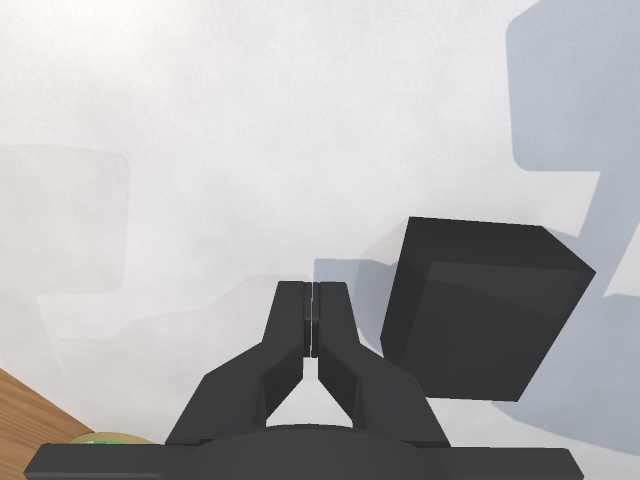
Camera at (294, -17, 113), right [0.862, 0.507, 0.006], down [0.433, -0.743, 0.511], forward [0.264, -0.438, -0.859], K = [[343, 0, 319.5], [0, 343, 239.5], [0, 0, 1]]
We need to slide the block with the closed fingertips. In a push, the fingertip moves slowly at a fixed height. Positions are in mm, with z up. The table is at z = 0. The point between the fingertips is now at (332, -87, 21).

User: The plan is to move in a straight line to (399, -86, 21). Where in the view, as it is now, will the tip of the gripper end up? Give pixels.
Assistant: (458, 363)

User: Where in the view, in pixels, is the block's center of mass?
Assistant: (465, 312)

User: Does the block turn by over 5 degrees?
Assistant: Yes.

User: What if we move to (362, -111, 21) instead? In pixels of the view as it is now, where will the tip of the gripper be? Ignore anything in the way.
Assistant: (346, 367)

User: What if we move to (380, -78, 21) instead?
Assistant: (435, 332)

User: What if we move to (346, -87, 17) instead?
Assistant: (343, 307)

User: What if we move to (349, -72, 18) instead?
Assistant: (375, 284)
